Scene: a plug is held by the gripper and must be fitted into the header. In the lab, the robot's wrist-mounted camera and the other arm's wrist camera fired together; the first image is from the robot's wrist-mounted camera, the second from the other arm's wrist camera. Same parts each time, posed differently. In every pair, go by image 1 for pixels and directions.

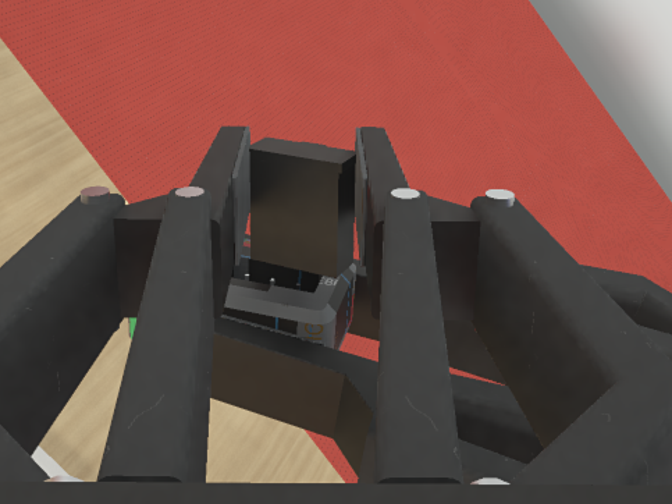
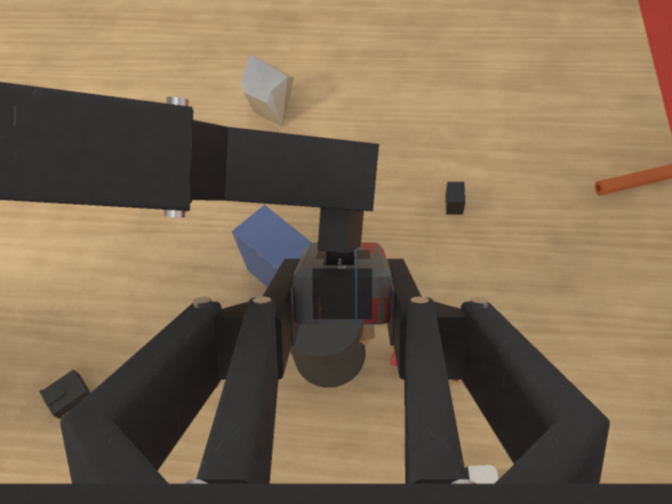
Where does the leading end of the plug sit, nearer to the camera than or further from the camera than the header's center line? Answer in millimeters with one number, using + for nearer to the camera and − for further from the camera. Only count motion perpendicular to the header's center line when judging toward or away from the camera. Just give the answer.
1.3
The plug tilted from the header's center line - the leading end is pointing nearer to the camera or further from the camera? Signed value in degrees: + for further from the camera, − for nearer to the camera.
-5.8
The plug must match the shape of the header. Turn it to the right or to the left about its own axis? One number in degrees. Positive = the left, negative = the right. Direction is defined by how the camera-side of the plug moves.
-11.7
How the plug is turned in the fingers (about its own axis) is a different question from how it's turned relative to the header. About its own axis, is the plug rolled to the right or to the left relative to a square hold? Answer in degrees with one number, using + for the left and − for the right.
26.5
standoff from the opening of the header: 4.1 mm

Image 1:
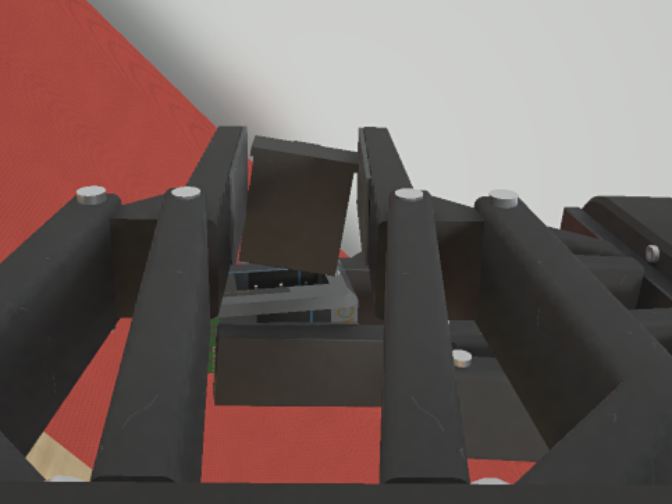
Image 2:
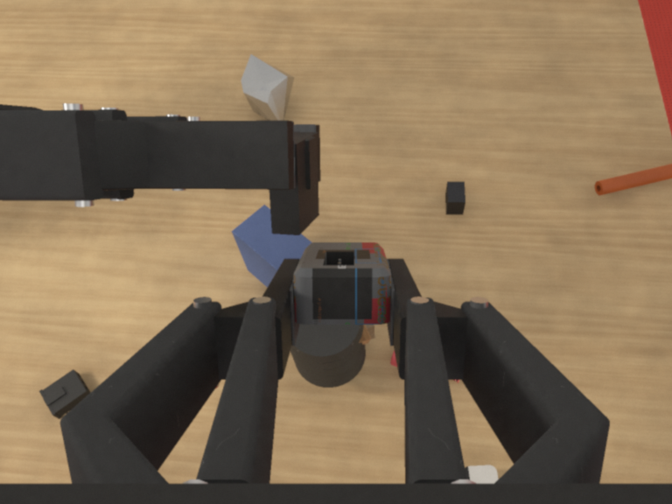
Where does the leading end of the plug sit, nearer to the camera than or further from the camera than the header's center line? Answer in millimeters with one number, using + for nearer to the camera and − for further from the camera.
12.8
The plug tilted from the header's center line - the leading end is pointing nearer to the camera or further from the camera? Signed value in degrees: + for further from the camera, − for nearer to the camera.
-1.1
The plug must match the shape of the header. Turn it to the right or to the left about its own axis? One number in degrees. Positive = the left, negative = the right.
-11.8
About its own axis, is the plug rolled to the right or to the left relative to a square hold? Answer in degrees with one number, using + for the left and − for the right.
1.6
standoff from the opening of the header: 10.4 mm

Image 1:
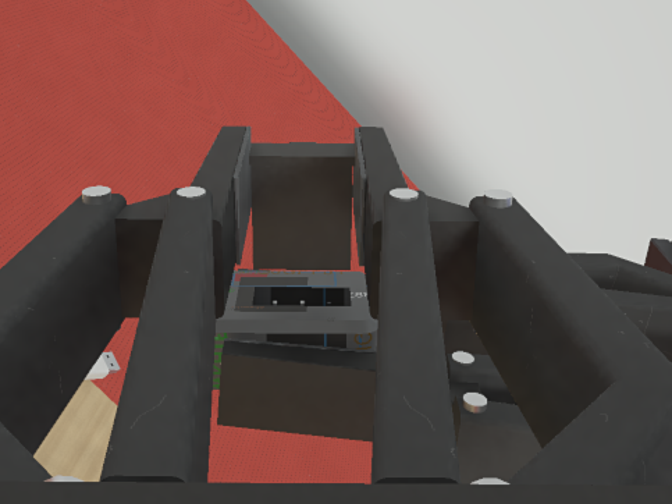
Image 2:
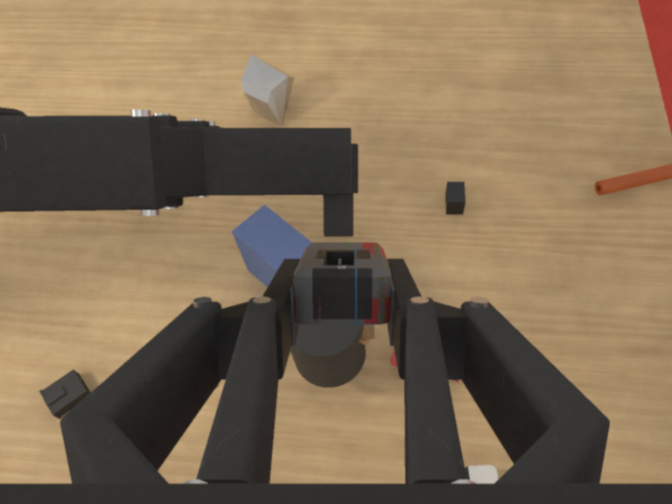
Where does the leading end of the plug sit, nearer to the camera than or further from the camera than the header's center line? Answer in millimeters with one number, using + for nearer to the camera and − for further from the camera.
0.0
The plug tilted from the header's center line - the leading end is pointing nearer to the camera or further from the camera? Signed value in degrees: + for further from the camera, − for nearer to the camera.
0.0
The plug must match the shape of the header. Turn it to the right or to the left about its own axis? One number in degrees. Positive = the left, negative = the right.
0.0
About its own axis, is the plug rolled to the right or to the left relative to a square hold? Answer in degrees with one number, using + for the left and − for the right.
0.0
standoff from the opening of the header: 8.4 mm
